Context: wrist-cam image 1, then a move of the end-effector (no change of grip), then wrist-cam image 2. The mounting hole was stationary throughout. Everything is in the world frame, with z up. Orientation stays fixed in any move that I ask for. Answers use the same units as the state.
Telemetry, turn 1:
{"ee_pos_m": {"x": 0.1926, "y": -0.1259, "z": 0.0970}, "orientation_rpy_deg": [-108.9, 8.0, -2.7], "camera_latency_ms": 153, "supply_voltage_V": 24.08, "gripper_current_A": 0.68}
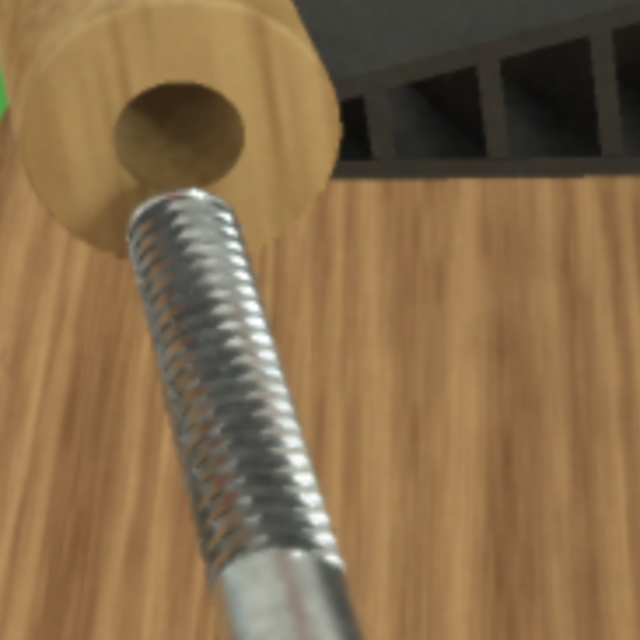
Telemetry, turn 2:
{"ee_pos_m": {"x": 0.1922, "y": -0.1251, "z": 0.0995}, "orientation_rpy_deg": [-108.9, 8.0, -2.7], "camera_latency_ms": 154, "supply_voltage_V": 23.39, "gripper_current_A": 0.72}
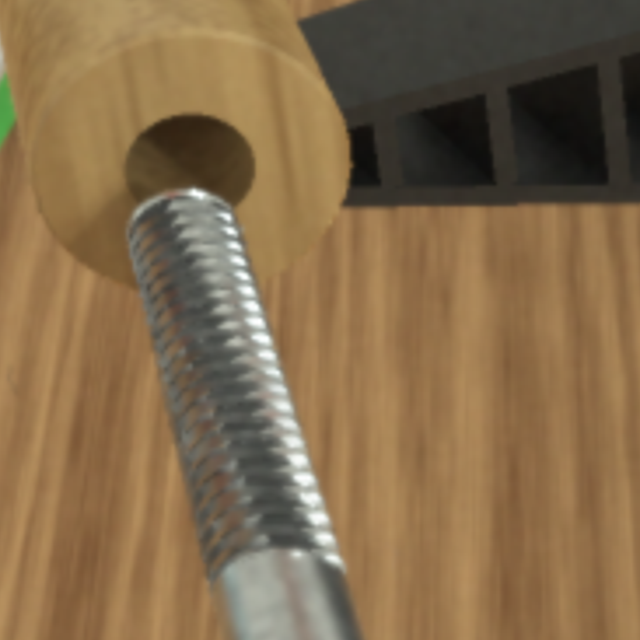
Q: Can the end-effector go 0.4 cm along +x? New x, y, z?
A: {"x": 0.1962, "y": -0.1251, "z": 0.0995}
